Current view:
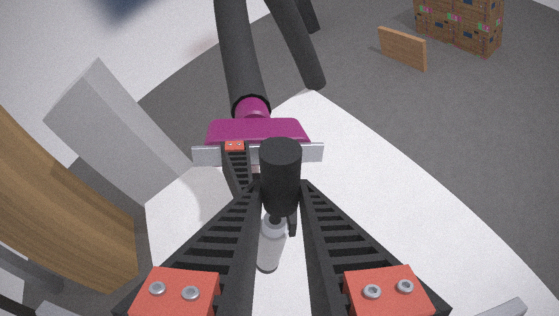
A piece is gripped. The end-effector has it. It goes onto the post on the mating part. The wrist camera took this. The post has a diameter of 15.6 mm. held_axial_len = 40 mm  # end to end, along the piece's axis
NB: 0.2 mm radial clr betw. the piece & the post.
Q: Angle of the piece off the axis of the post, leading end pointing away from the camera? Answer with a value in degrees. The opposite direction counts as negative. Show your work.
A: Leading end at (280, 203)
30 mm back along its center line: (280, 165)
If it were straight, that would be at (287, 170)
The difference has a component of 4.3 px away from the camera
At about 1.62 px/mm, that's 4.3 / 1.62 = 2.7 mm
Its tail end leans asin(2.7 / 30) = 5° that way, so its leading end points toward the camera
=> -5
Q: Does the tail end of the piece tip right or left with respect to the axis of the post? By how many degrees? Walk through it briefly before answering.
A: Leading end at (280, 203)
30 mm back along its center line: (280, 165)
If it were straight, that would be at (287, 170)
The difference has a component of 7.8 px left
At about 2.11 px/mm, that's 7.8 / 2.11 = 3.7 mm
Its tail end leans asin(3.7 / 30) = 7° that way, so its leading end points right
=> 7° left
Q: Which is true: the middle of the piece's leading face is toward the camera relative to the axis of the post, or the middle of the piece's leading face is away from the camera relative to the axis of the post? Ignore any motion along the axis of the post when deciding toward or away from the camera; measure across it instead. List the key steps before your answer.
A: Leading end at (280, 203), post at (276, 213)
Gap along the axis ≈ 8.5 mm
Pushed straight on, it lands at (279, 210)
Its miss has a component of 3.4 px away from the camera
Scale that way ≈ 1.46 px/mm
Offset = 3.4 / 1.46 = 2.3 mm
=> Away
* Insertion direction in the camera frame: [-0.10, 0.66, 0.75]
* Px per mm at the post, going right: 1.7
